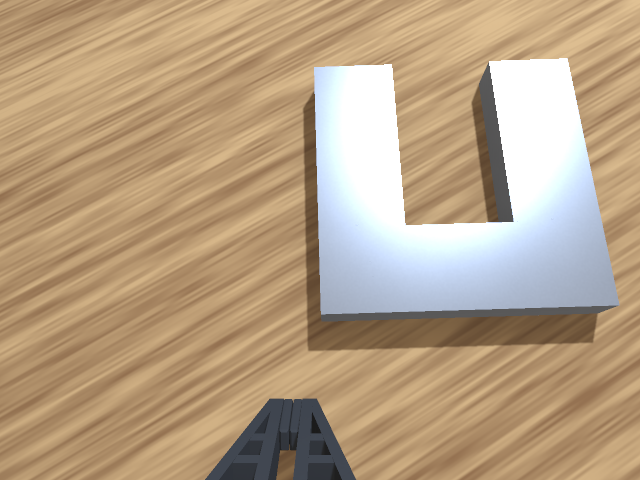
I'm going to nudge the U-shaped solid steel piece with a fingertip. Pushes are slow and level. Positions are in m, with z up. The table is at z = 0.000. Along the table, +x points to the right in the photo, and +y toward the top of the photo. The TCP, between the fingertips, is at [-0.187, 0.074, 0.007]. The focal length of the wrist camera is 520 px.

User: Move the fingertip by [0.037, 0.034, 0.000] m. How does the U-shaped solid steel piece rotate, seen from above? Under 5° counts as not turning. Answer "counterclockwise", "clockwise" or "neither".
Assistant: neither

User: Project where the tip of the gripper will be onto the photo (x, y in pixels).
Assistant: [420, 285]
